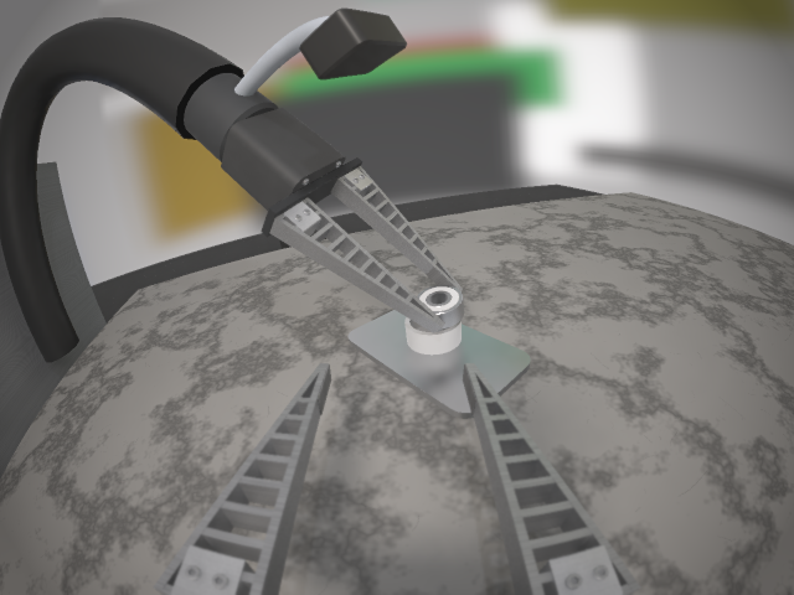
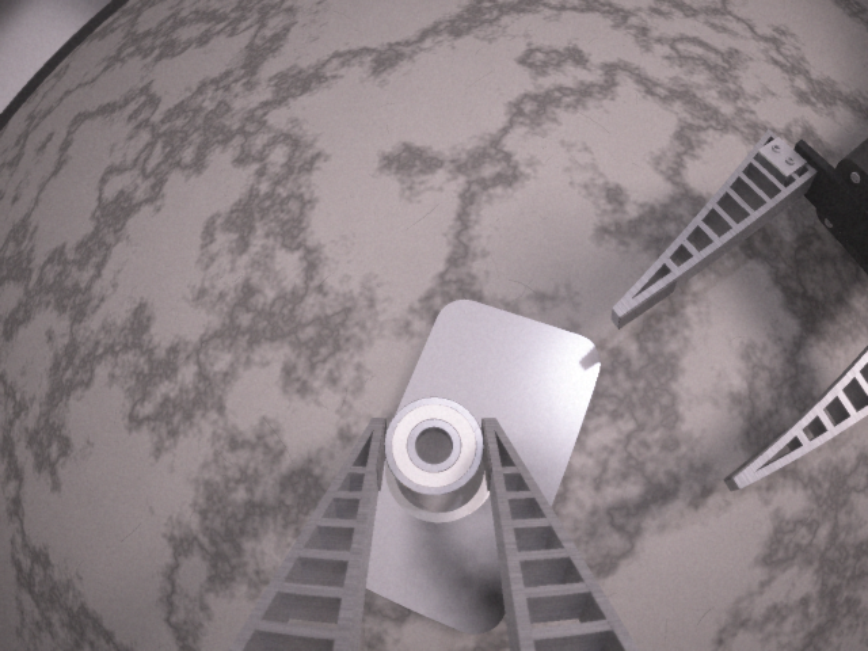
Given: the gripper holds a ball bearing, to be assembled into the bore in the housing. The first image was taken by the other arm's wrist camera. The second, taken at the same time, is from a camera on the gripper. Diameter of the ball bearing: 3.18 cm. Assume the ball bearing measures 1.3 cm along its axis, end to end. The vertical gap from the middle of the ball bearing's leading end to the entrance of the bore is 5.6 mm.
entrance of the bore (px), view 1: [432, 319]
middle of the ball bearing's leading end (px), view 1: [441, 313]
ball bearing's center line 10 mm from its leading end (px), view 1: [439, 301]
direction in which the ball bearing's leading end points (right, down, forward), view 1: [0.20, 0.80, 0.57]
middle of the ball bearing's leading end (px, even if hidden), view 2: [434, 448]
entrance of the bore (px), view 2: [438, 467]
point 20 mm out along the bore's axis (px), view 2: [427, 465]
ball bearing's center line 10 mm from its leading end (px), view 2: [434, 446]
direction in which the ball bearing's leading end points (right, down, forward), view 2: [0.00, 0.35, 0.94]
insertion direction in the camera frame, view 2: [0.18, 0.34, 0.92]
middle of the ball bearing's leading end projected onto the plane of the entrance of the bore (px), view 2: [436, 450]
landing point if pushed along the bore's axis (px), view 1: [441, 320]

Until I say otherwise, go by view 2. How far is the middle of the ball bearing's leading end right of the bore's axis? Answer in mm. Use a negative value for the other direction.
-1

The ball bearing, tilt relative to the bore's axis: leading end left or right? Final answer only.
left

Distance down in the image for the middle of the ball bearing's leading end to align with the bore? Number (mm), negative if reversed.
+6
